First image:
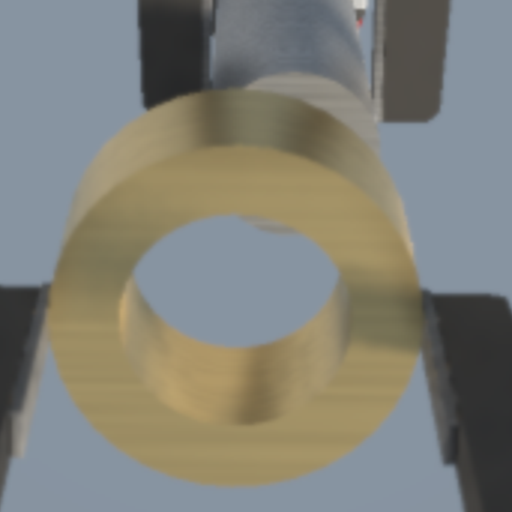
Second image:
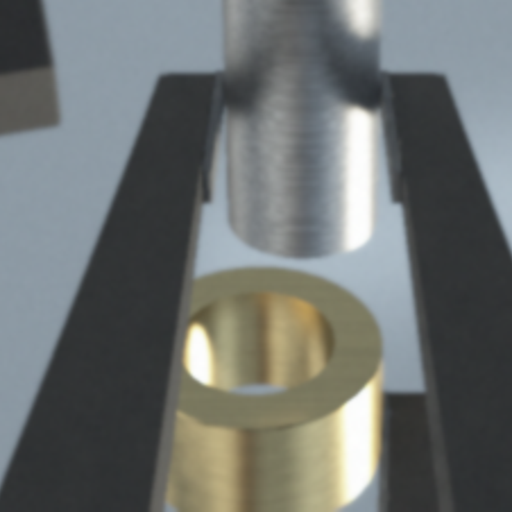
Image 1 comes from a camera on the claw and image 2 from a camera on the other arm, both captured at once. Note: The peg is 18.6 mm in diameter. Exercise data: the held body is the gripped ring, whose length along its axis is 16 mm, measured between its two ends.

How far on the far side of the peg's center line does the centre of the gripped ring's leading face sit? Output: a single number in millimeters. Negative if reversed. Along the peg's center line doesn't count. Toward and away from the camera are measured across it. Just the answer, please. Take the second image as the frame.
2.4
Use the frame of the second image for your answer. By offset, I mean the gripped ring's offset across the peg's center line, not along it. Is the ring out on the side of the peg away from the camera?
Yes
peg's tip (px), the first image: [294, 155]
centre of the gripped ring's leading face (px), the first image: [236, 251]
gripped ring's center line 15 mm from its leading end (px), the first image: [235, 316]
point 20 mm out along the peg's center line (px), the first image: [298, 225]
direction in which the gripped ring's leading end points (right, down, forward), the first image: [0.00, -0.34, 0.94]
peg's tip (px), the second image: [302, 214]
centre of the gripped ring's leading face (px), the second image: [257, 340]
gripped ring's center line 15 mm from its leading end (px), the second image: [258, 429]
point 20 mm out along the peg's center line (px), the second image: [302, 344]
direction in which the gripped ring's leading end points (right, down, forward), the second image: [0.00, -0.92, -0.39]
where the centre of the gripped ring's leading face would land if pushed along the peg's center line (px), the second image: [255, 204]
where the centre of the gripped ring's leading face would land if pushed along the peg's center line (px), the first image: [238, 174]
